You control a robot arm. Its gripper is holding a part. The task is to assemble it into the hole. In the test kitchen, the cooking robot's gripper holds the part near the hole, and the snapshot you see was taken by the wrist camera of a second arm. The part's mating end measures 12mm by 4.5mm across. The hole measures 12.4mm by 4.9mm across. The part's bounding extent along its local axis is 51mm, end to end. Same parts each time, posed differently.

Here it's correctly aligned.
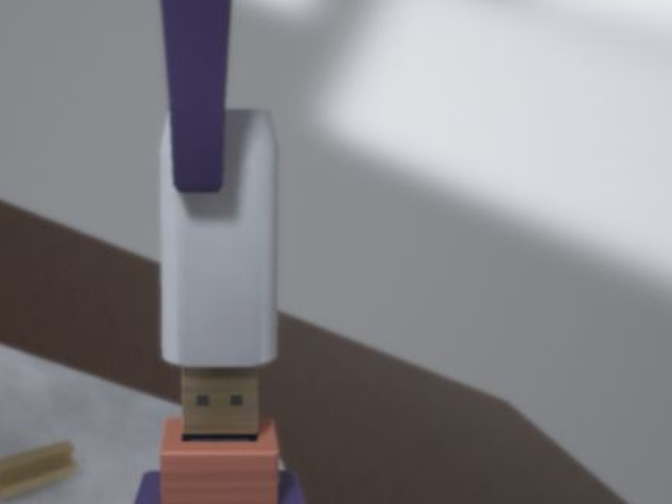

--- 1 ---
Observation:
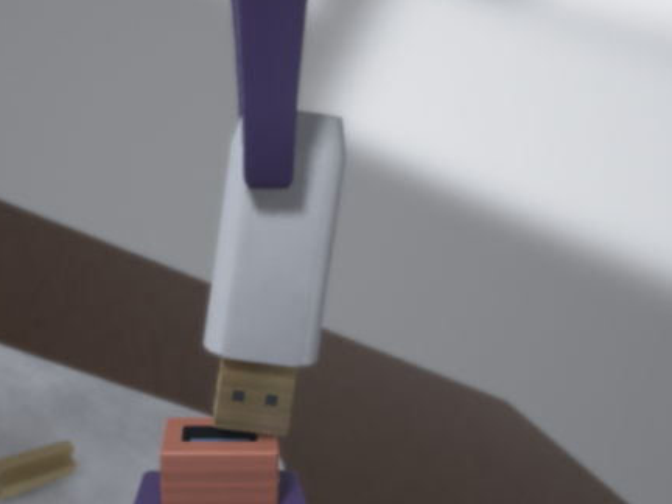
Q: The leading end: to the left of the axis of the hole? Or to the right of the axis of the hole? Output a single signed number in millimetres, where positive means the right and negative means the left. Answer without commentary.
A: 5

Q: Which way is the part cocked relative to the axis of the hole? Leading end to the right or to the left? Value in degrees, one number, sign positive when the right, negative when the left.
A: -8

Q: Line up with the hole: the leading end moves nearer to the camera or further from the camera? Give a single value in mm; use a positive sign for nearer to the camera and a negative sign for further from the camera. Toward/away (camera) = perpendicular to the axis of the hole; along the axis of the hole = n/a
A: 0

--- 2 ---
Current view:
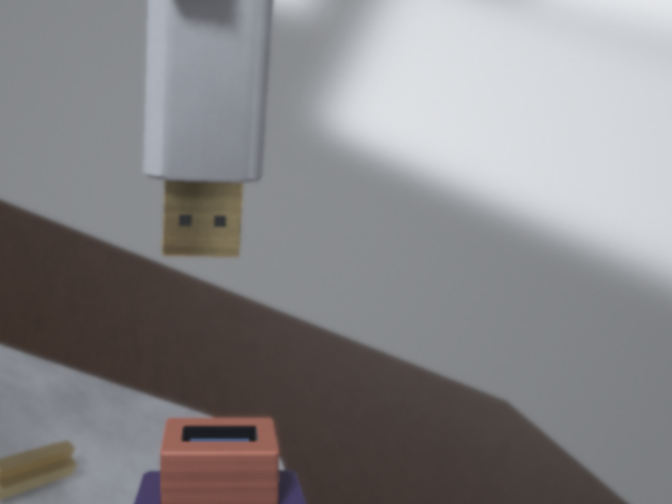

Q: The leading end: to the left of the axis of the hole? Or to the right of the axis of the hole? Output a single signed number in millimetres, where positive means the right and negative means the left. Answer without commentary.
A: -3

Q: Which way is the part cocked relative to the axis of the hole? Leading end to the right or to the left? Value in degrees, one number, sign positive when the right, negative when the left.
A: -3

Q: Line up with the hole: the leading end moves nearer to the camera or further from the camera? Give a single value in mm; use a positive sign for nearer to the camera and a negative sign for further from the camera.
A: 0
